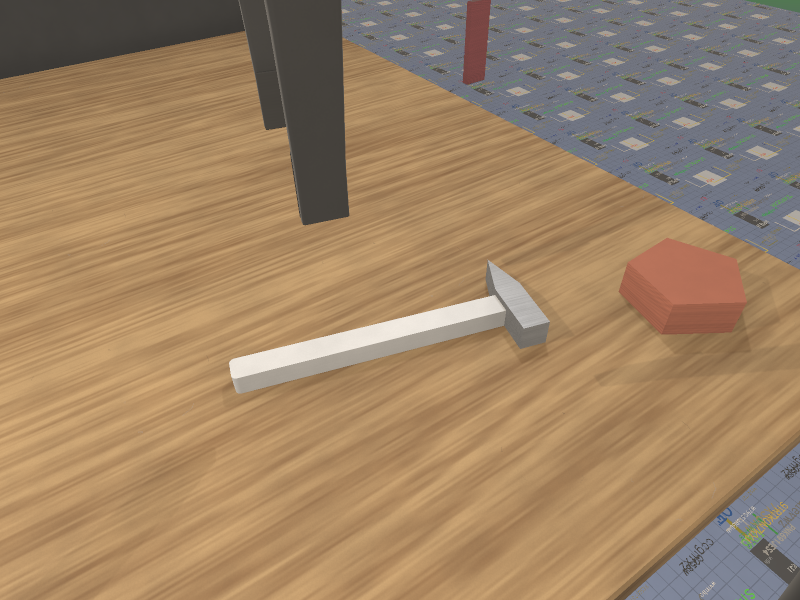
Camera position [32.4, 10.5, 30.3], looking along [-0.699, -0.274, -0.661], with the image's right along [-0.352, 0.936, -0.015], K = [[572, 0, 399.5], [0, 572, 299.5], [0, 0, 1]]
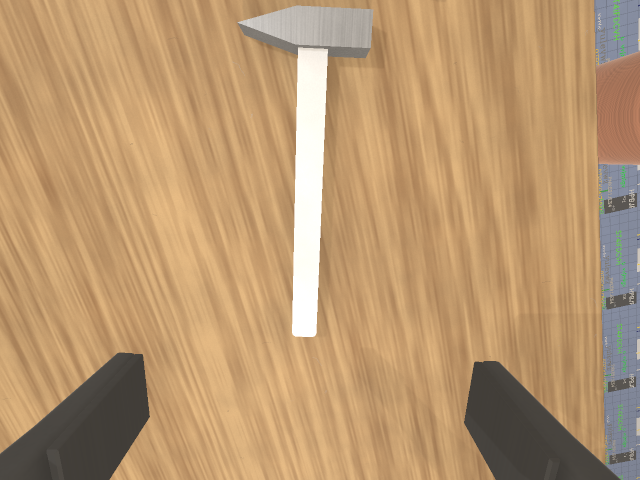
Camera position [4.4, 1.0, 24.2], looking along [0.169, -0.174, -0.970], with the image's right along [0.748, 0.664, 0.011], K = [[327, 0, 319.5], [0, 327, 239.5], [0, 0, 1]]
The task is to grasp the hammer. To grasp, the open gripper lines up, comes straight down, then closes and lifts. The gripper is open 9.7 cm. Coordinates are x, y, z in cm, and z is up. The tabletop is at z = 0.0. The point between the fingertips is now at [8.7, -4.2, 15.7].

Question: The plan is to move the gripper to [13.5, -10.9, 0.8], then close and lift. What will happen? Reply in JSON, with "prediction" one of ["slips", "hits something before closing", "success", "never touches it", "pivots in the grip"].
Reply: {"prediction": "never touches it"}

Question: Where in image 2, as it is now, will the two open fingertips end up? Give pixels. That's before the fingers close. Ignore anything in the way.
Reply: [243, 347] and [363, 350]

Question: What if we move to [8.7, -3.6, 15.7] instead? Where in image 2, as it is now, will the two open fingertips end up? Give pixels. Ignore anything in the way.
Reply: [160, 370] and [484, 378]

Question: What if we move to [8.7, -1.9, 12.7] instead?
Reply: [222, 291] and [476, 298]

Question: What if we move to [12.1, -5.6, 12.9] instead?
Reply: [234, 407] and [469, 411]

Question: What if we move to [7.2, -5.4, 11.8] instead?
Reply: [148, 319] and [380, 325]

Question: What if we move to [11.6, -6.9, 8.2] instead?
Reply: [232, 355] and [407, 359]

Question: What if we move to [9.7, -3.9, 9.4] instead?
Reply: [232, 305] and [428, 310]

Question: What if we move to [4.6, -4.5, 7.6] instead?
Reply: [156, 239] and [342, 245]
